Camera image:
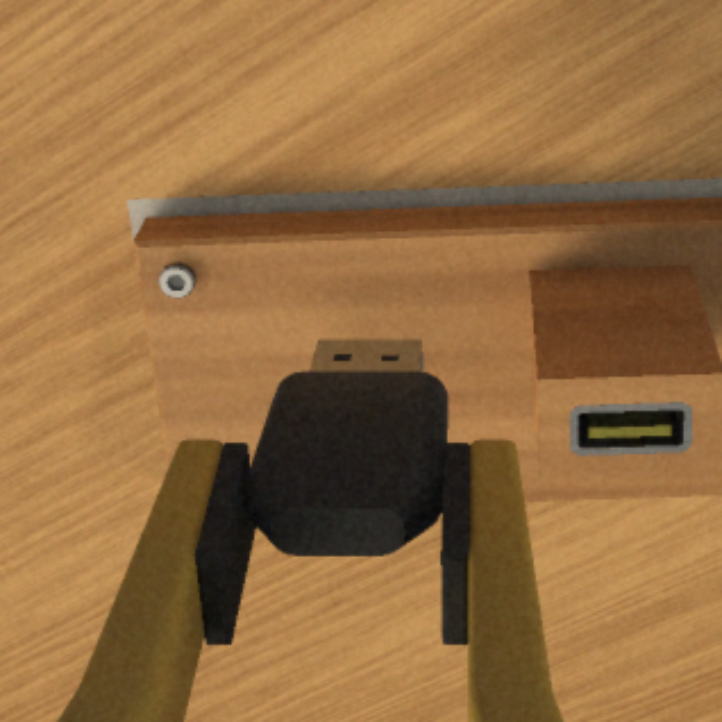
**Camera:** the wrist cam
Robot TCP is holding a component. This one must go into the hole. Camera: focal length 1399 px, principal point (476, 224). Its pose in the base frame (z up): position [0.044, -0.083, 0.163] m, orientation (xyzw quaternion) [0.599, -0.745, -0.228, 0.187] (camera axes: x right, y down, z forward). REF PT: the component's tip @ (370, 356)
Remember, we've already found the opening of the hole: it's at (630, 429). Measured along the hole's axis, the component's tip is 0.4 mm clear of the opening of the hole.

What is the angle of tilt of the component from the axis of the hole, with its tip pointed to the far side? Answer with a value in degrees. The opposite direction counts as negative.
6
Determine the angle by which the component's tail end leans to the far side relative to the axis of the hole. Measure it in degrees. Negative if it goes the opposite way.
-6
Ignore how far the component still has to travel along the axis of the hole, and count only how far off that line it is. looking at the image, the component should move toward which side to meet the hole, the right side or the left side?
the right side
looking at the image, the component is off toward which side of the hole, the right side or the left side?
the left side
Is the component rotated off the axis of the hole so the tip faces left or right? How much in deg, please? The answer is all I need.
0 deg
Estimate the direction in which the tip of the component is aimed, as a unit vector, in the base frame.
[-0.28, 0.05, -0.96]
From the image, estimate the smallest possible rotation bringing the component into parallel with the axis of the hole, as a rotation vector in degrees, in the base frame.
[-1, -6, 0]
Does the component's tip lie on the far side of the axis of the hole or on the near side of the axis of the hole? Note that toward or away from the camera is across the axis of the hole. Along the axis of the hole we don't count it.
Near side
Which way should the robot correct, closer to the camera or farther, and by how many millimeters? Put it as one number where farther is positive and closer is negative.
+11 mm
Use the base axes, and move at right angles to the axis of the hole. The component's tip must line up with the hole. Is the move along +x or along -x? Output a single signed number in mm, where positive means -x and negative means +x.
16
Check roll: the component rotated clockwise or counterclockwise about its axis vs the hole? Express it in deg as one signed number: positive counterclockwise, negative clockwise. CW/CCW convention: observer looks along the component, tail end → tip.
-2
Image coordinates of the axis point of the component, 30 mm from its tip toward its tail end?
(346, 481)
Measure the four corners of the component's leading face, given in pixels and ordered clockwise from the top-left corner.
(317, 338), (422, 338), (423, 374), (319, 374)
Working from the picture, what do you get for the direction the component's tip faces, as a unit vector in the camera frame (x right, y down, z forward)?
[0.00, -0.30, 0.95]
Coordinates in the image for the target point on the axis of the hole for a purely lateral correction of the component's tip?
(631, 430)
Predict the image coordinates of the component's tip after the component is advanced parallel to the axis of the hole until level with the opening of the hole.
(370, 355)
